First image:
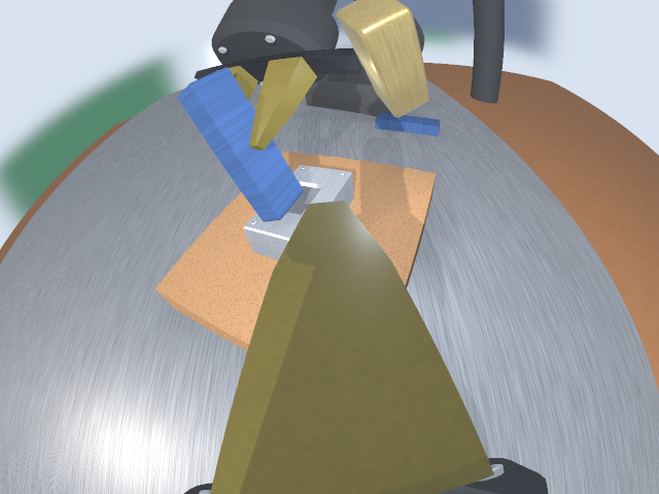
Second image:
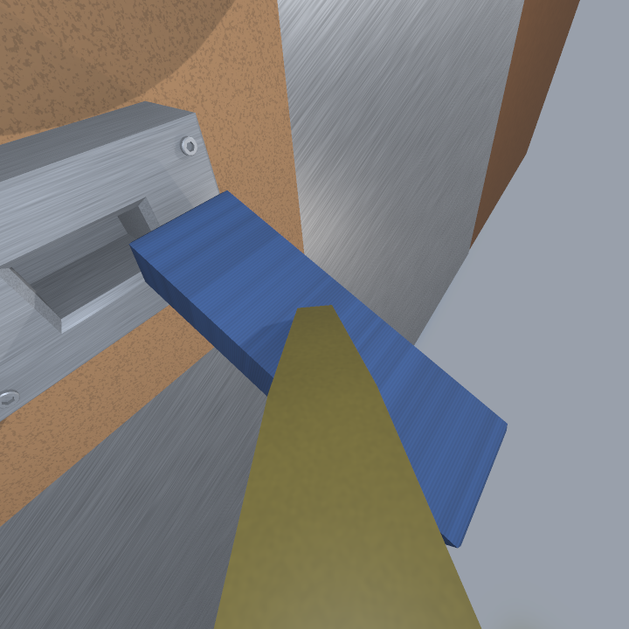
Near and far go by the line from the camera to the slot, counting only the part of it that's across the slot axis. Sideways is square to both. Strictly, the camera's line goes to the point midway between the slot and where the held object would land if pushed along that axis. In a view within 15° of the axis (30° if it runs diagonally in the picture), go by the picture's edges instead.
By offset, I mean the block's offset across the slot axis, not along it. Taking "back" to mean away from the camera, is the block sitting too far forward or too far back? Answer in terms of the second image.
too far back
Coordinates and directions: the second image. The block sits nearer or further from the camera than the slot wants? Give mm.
Further, 7.5 mm.
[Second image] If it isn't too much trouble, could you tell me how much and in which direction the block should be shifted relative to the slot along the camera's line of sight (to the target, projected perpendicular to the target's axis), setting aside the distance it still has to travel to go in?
7.5 mm toward the camera
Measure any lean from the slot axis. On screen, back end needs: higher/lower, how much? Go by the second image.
Higher, 9°
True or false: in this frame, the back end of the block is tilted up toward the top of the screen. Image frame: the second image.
False
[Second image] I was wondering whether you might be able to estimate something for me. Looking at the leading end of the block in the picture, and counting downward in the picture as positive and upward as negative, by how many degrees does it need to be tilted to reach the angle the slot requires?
+9°
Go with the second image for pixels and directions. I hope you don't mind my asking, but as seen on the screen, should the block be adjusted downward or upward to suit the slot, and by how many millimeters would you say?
Downward, 16.7 mm
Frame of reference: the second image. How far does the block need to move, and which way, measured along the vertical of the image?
16.7 mm toward the bottom
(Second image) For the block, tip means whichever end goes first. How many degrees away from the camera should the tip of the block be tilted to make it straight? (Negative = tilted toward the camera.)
20°
